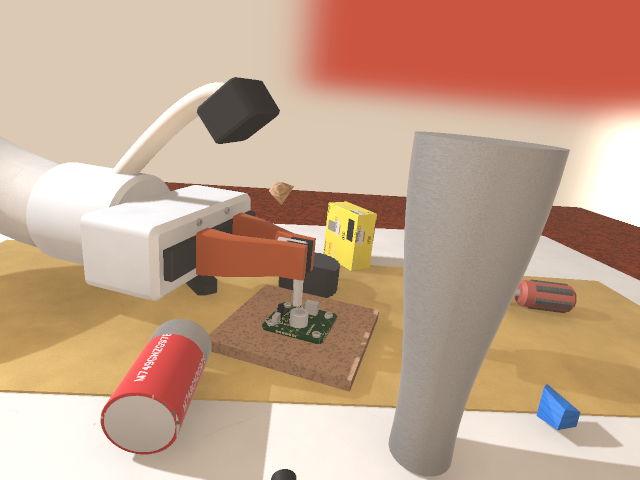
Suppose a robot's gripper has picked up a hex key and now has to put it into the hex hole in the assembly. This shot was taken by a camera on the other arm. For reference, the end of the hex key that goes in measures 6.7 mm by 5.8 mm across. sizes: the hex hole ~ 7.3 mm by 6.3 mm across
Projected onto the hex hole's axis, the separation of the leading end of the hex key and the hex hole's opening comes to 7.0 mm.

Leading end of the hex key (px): [296, 304]
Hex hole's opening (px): [299, 311]
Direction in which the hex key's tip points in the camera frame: [-0.08, 0.93, 0.35]
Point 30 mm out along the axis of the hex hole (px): [303, 270]
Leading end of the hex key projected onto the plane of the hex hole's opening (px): [296, 314]
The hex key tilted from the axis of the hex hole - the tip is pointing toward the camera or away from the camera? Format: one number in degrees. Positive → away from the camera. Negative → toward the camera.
2.5
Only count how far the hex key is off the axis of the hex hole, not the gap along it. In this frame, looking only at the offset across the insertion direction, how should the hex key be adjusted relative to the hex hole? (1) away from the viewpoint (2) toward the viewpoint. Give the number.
1
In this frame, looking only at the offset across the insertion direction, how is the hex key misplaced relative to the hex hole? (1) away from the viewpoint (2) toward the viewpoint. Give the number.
2
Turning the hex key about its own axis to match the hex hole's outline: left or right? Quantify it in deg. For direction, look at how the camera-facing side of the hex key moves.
Hard to tell from this view: probably between 15.0° left and 31.0° right. A closer look or another angle would help.
